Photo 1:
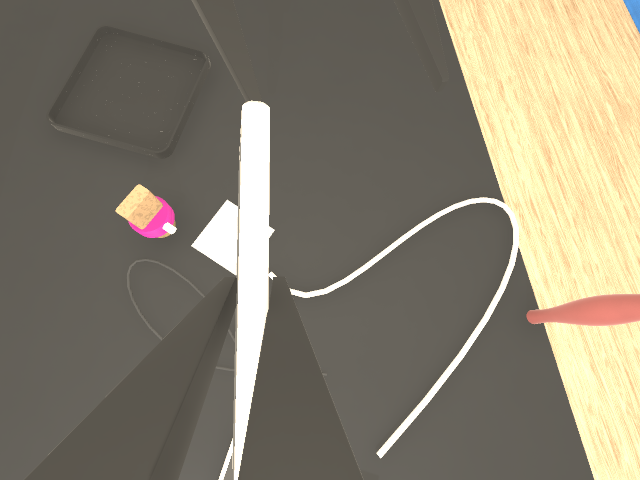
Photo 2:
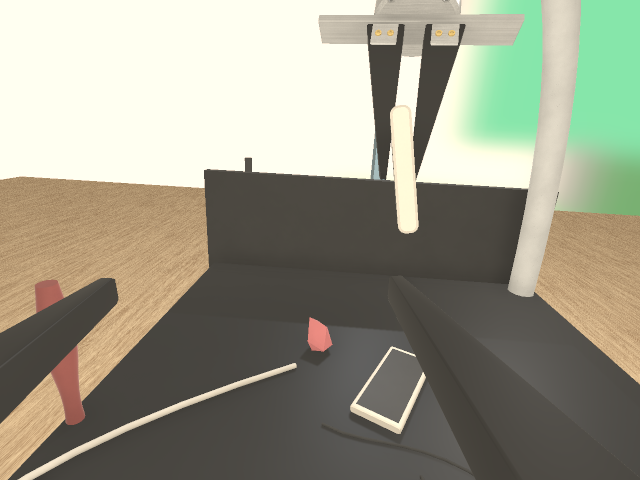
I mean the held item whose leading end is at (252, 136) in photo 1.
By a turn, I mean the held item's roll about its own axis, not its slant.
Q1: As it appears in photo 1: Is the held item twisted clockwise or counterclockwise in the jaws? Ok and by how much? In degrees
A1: clockwise, 10.7 deg
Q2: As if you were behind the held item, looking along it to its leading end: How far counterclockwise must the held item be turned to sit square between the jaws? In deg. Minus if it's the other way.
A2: 10.7
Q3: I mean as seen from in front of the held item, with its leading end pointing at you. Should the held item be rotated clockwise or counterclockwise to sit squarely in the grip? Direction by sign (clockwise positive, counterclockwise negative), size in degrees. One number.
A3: 10.7
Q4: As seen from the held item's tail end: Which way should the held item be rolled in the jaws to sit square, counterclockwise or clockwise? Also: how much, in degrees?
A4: counterclockwise, 10.7 deg
